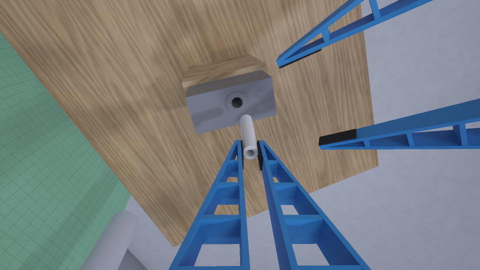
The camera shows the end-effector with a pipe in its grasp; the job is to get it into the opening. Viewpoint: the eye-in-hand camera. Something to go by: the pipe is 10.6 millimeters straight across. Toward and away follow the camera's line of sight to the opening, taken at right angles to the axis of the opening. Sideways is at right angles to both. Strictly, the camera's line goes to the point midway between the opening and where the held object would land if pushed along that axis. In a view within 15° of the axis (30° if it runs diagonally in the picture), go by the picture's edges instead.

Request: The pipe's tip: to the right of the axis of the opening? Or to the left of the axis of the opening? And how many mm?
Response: 1.3 mm right

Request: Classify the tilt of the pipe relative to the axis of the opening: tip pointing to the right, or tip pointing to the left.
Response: Right

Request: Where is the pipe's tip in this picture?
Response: (246, 119)

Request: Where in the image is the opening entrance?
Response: (237, 102)

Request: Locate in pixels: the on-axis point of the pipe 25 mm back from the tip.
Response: (247, 131)

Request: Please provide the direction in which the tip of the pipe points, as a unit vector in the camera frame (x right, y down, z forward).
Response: [-0.03, -0.43, 0.90]

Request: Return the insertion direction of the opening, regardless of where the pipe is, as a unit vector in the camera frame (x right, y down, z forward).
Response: [-0.14, -0.42, 0.90]

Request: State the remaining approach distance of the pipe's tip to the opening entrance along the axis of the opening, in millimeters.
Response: Hard to tell from this far: probably 27 to 52 mm. A closer look would help.

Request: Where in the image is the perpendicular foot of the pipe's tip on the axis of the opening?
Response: (243, 117)

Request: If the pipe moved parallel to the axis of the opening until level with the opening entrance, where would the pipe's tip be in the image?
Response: (239, 104)
